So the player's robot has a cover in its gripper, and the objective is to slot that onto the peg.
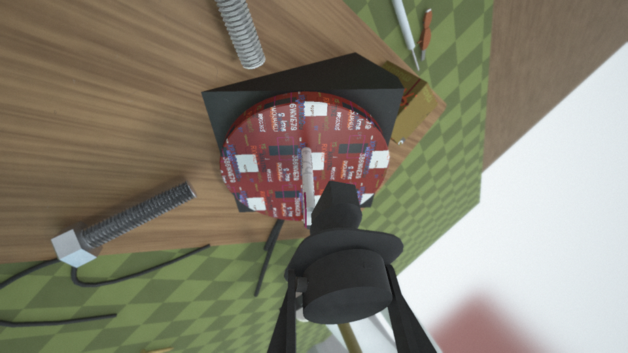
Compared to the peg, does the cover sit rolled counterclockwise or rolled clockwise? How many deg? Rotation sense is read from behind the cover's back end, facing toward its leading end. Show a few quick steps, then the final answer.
Across its leading end, its midline runs from x=319, y=198 to x=344, y=202
Matched to the peg, that would run from x=318, y=201 to x=345, y=200
So it's rolled about 17° clockwise
Final answer: 17 degrees clockwise
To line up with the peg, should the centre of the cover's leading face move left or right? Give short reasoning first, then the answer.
Leading end at x=331, y=200, peg at x=309, y=220
Gap along the axis ≈ 2.2 mm
Pushed straight on, it lands at x=331, y=197
Its miss has a component of 23.7 px right
Scale that way ≈ 1.7 px/mm
Offset = 23.7 / 1.7 = 13.9 mm
Final answer: left
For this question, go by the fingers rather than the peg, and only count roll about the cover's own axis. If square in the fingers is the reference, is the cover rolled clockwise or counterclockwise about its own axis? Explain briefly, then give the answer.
Across its leading end, its midline runs from x=319, y=198 to x=344, y=202
Square in the fingers, that would run from x=318, y=201 to x=345, y=200
So it's rolled about 17° clockwise
Final answer: clockwise
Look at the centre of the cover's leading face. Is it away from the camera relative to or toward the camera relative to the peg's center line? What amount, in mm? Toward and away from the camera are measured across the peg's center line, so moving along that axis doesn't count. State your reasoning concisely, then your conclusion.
Leading end at x=331, y=200, peg at x=309, y=220
Gap along the axis ≈ 2.2 mm
Pushed straight on, it lands at x=331, y=197
Its miss has a component of 21.4 px toward the camera
Scale that way ≈ 1.0 px/mm
Offset = 21.4 / 1.0 = 21.4 mm
Final answer: 21.4 mm toward
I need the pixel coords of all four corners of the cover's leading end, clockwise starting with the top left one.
x=329, y=179, x=356, y=184, x=334, y=218, x=310, y=214
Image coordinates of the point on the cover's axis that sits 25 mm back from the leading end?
x=337, y=241
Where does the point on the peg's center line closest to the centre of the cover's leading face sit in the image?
x=309, y=223
